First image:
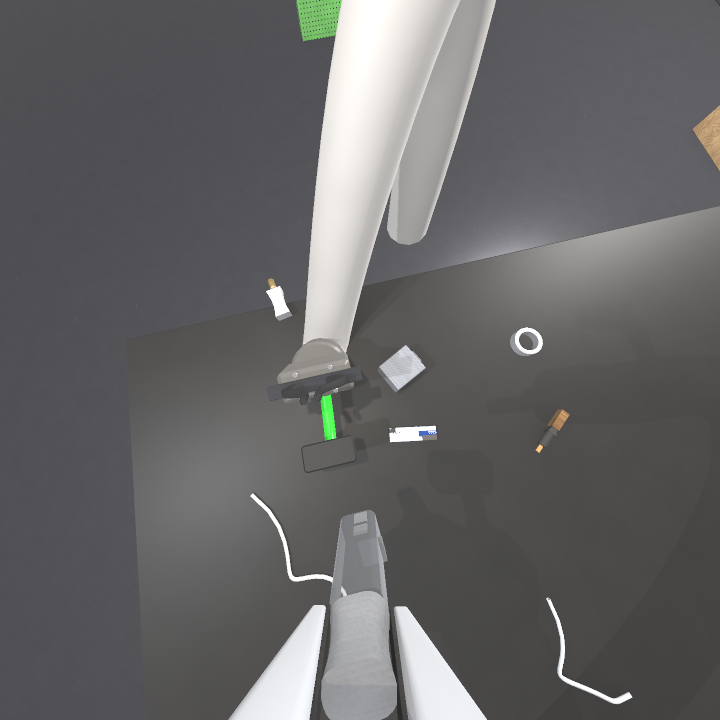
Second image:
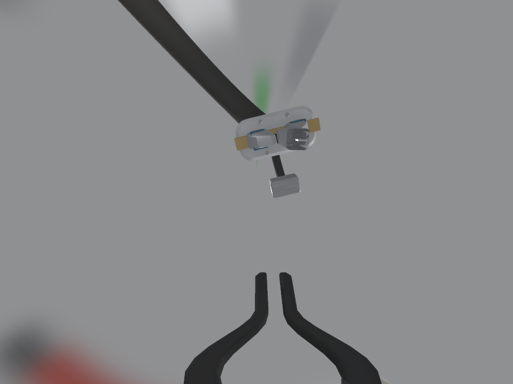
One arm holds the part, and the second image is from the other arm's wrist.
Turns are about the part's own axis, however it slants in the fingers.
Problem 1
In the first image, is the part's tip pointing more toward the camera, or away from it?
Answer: Away
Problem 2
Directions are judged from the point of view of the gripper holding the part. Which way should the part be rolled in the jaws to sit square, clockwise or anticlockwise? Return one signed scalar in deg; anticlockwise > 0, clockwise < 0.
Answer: -15
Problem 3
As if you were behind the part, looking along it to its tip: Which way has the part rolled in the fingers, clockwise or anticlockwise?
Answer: Anticlockwise
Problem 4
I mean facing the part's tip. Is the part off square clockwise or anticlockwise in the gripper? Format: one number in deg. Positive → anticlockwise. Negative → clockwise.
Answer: -15
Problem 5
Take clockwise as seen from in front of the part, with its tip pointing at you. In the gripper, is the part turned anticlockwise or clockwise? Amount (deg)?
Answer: Clockwise, 15°
